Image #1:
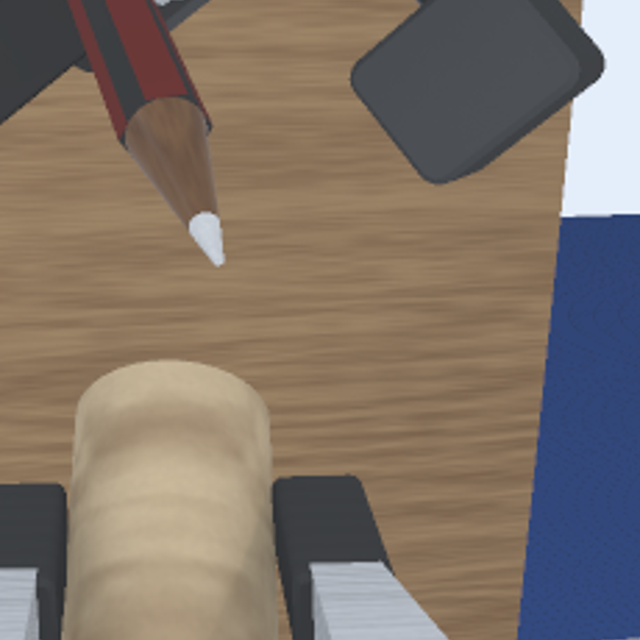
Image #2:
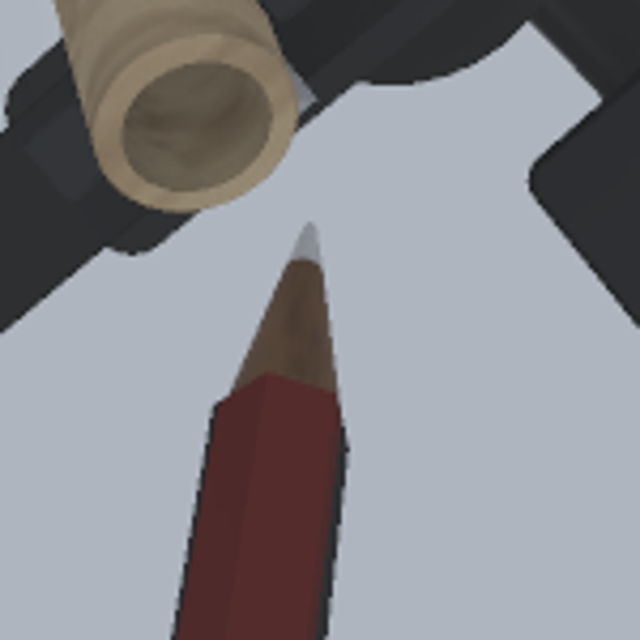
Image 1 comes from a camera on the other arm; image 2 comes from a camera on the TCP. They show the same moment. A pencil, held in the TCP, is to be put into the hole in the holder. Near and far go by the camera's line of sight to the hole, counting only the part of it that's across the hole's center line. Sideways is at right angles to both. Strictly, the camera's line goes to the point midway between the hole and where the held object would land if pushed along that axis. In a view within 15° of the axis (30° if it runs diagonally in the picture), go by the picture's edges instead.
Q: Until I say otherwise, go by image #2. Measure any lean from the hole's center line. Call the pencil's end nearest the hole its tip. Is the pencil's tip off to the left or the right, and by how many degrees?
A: The right, 17°
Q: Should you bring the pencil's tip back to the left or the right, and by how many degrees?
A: The left, 17°
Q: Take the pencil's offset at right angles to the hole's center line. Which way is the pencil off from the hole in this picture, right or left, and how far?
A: Right, 6.0 mm
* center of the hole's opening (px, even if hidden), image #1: [171, 417]
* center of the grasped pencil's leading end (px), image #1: [218, 261]
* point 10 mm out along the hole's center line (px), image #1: [172, 333]
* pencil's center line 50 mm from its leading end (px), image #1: [122, 29]
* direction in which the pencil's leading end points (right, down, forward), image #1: [0.10, 0.54, -0.84]
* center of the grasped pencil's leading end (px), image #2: [310, 228]
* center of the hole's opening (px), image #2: [196, 128]
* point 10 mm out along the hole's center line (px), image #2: [219, 196]
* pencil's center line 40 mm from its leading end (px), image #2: [259, 574]
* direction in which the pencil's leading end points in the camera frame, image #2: [0.20, -0.70, 0.68]
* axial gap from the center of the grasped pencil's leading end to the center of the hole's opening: 15.2 mm
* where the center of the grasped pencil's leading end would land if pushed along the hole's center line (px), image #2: [271, 123]
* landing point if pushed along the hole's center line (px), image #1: [220, 386]
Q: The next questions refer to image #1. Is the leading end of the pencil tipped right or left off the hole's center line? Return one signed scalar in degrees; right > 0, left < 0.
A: 13
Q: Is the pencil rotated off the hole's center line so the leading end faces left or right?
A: right
